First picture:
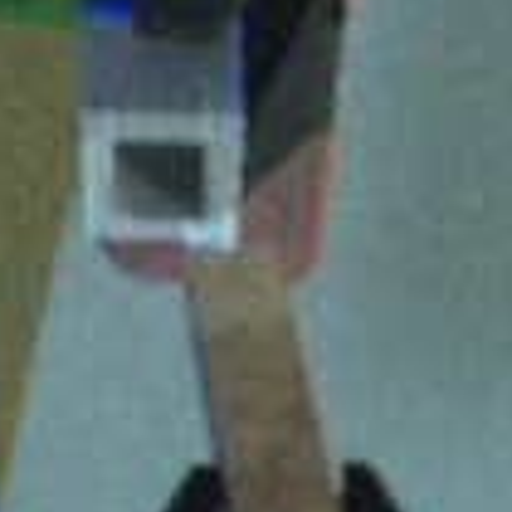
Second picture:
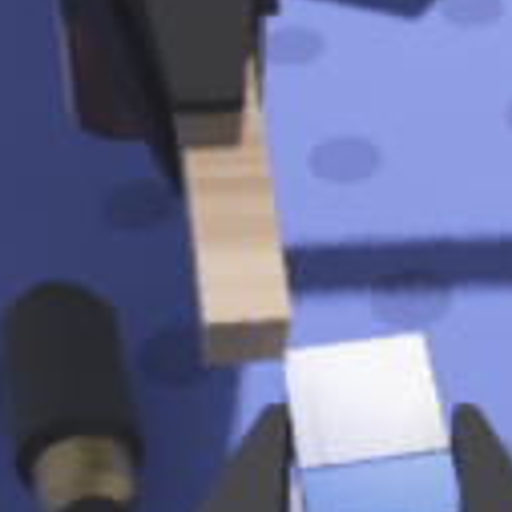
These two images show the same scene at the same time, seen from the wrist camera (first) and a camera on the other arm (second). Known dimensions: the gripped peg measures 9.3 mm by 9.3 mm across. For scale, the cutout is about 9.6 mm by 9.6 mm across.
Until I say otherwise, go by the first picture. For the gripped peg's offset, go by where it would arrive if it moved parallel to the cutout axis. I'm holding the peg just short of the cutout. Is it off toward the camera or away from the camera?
It's off away from the camera.

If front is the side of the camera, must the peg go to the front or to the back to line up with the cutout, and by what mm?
To the front, 11.8 mm.

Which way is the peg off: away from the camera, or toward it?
away

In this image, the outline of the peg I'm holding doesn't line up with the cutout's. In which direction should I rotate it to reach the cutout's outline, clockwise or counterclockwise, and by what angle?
Clockwise, 5°.

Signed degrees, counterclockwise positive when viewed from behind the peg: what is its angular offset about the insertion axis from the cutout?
+5

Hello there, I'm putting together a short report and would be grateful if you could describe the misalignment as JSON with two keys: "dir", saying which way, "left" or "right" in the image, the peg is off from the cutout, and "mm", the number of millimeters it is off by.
{"dir": "right", "mm": 7.0}

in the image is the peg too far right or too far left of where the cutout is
too far right

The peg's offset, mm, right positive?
7.0 mm

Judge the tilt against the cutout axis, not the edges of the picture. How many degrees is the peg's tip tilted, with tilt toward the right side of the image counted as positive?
-7°

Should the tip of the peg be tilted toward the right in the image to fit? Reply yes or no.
yes

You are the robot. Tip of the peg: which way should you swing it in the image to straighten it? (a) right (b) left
a
